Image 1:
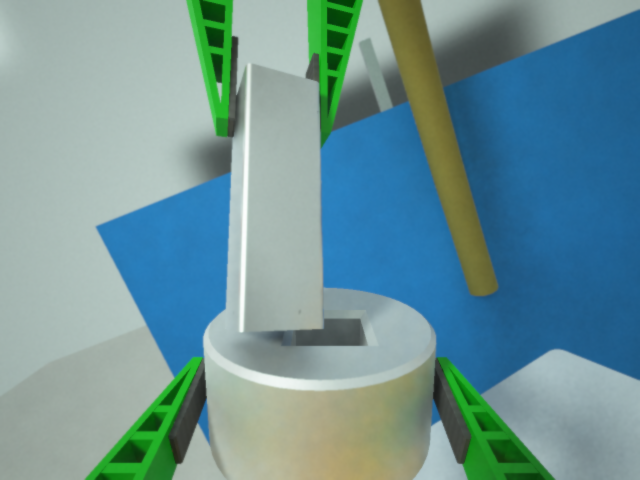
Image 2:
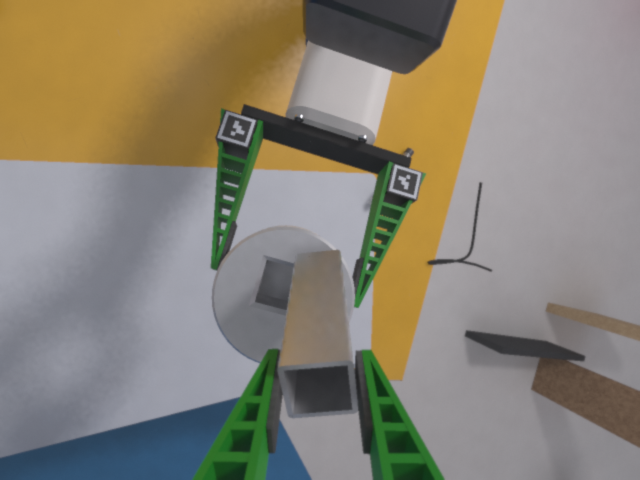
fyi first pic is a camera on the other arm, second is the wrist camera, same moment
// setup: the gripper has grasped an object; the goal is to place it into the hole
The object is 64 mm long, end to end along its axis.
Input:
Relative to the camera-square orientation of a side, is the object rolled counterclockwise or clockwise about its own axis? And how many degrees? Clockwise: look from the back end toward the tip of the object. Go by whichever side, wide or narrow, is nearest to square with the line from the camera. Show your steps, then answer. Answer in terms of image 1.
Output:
Across its tip, its midline runs from (230, 330) to (310, 327)
Square to the camera, that would run from (230, 329) to (312, 327)
So it's rolled about 16° counterclockwise
Answer: Counterclockwise, 16°

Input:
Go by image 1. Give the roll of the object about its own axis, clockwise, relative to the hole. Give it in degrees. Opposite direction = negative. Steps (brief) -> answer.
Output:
Across its tip, its midline runs from (230, 330) to (310, 327)
Matched to the hole, that would run from (231, 329) to (312, 327)
So it's rolled about 24° counterclockwise
Answer: -24

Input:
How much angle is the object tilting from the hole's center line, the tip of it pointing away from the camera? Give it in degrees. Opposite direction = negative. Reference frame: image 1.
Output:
-21

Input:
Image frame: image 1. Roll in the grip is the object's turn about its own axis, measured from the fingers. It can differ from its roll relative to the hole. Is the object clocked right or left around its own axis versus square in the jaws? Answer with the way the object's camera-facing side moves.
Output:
Right

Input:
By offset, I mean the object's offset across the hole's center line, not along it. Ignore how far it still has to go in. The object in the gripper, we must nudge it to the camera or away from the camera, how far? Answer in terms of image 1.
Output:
Away from the camera, 11.6 mm.

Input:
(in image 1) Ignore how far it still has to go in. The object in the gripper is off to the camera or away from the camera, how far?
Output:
To the camera, 11.6 mm.

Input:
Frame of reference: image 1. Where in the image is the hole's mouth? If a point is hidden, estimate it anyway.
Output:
(328, 325)

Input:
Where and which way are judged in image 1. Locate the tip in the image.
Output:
(272, 328)

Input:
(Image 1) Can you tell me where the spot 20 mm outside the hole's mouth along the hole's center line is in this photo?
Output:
(329, 257)

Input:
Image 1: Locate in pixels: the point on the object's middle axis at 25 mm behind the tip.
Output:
(273, 229)

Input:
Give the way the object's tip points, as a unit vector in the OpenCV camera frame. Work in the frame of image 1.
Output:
[0.02, 0.98, -0.21]

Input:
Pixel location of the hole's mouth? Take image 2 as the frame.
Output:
(281, 287)

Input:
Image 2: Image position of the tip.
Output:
(320, 271)

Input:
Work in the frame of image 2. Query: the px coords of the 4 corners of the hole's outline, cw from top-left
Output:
(266, 260), (309, 272), (297, 314), (254, 303)

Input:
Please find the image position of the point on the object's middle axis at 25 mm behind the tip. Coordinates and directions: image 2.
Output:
(319, 304)

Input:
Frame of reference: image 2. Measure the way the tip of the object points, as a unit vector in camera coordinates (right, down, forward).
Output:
[0.00, -0.42, 0.91]

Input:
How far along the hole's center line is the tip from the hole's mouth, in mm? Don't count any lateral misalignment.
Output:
4.7 mm

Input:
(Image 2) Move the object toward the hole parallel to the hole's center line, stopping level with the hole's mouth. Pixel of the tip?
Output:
(319, 269)

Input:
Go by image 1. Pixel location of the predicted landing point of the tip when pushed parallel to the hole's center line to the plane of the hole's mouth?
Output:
(272, 346)
